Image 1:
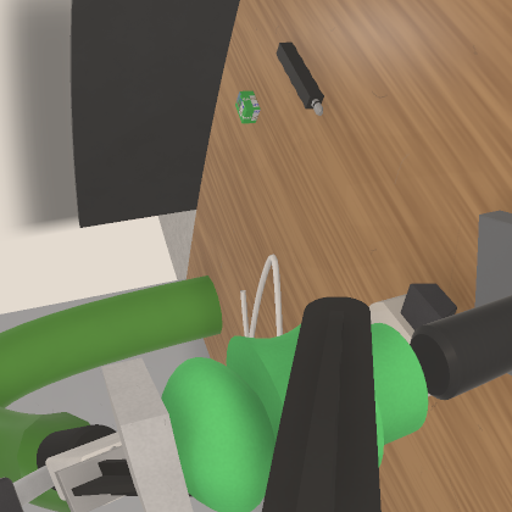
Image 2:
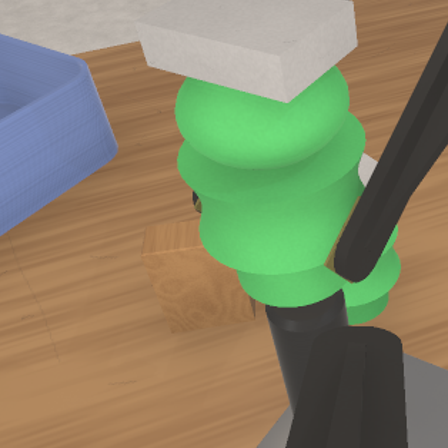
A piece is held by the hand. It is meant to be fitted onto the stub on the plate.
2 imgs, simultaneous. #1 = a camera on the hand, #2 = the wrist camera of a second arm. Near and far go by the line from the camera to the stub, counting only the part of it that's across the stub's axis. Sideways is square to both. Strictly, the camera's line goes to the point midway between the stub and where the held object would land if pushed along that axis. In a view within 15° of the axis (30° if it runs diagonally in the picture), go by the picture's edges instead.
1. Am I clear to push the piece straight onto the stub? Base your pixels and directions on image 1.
Yes. It's lined up and straight, so guide it straight on.
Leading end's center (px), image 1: (392, 378)
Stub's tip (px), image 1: (428, 365)
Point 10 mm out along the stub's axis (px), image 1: (398, 376)
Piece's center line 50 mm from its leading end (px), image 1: (209, 438)
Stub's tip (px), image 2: (304, 296)
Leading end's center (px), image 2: (297, 265)
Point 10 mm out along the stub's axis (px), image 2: (298, 270)
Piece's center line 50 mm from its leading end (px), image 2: (262, 96)
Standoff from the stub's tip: 11.9 mm
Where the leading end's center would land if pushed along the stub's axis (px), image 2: (303, 297)
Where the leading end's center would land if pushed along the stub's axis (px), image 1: (428, 365)
